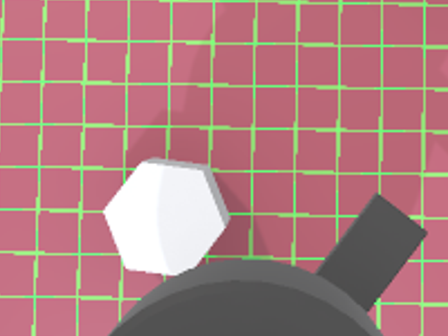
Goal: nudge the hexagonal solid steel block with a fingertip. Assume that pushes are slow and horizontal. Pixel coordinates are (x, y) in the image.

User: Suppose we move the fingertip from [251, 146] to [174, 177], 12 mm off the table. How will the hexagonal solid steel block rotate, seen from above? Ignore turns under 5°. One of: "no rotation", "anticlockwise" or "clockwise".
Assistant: anticlockwise

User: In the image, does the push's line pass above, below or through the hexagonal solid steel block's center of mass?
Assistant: Above it
